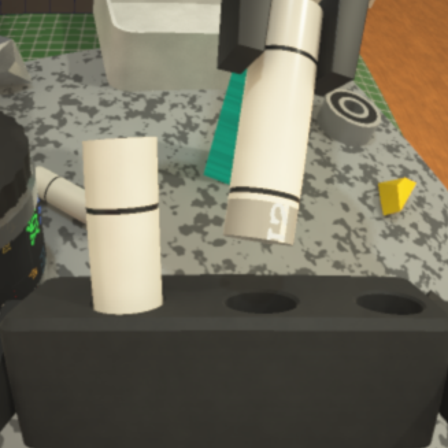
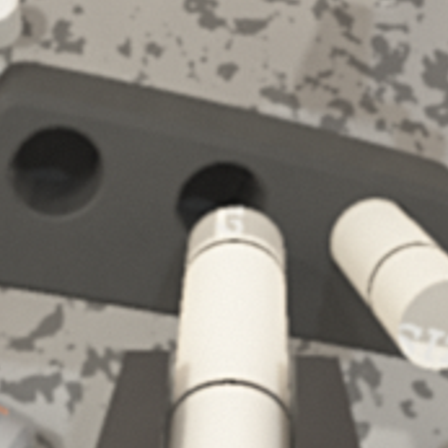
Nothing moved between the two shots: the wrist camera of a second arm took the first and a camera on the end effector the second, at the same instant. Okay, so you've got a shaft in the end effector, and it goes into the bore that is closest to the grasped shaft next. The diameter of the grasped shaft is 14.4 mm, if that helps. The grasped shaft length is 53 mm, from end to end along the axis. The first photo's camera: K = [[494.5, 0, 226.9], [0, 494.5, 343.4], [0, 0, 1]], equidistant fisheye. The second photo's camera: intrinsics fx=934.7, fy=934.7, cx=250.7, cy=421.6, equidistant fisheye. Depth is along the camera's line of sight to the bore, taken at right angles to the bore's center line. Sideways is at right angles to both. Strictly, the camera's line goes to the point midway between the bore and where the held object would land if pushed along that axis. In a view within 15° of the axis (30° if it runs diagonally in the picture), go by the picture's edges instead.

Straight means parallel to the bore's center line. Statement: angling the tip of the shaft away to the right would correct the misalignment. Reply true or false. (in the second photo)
false
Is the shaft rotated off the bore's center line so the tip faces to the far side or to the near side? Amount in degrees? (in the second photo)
near side, 5 degrees
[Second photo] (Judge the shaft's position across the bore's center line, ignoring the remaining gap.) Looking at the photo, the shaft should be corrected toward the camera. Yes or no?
Yes
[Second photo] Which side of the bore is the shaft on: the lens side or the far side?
the far side
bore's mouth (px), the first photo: (261, 300)
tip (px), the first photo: (258, 240)
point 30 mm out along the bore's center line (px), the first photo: (263, 151)
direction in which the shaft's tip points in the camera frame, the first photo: [-0.14, 0.98, 0.16]
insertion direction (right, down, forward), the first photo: [0.00, 0.92, 0.40]
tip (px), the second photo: (236, 248)
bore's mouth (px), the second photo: (222, 206)
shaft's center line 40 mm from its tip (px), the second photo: (229, 430)
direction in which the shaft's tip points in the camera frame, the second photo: [0.01, -0.69, 0.72]
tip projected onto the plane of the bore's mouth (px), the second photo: (222, 222)
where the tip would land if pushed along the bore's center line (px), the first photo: (256, 296)
